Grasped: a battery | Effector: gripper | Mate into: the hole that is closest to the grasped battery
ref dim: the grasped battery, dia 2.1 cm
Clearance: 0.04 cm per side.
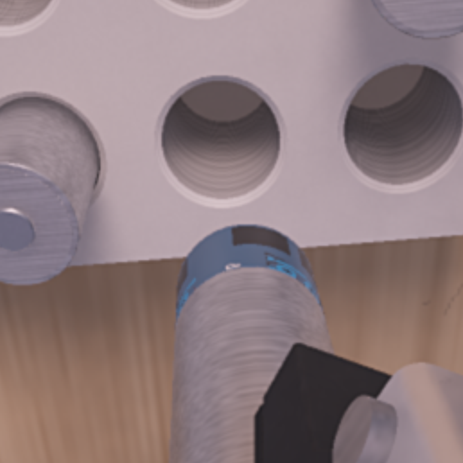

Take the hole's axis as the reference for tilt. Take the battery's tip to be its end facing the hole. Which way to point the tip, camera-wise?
Toward the camera.

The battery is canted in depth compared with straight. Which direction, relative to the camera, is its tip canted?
Away from the camera

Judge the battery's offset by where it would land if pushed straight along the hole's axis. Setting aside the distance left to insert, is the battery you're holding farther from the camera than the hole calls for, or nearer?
Farther

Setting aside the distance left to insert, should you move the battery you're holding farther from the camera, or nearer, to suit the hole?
Nearer

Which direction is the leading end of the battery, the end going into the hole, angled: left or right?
left

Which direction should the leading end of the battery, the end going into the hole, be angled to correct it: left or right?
right

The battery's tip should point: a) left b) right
b

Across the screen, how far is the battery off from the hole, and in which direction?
4.1 mm to the right
